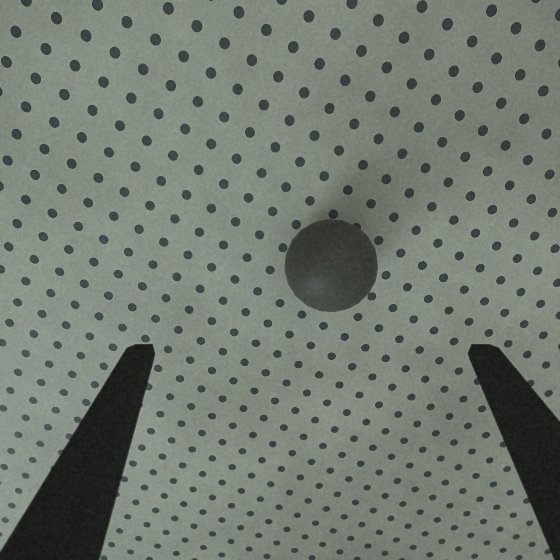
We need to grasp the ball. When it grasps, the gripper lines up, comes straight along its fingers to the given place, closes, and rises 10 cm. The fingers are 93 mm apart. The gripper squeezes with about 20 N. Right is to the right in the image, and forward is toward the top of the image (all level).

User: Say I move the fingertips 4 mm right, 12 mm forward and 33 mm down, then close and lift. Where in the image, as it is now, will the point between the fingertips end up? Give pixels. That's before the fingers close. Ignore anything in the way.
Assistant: (315, 276)

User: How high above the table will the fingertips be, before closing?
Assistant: 18 mm

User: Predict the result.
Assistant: It's held firmly, and lifts cleanly.

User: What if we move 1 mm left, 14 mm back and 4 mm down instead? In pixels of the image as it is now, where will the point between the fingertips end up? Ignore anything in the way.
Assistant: (306, 381)

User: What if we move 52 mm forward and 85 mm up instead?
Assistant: (455, 225)

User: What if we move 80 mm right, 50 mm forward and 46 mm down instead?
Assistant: (525, 167)

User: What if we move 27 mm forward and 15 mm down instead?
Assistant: (310, 246)

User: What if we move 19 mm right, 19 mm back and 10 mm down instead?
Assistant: (364, 386)

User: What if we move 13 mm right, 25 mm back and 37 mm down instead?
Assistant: (334, 362)

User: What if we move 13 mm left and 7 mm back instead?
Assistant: (269, 369)
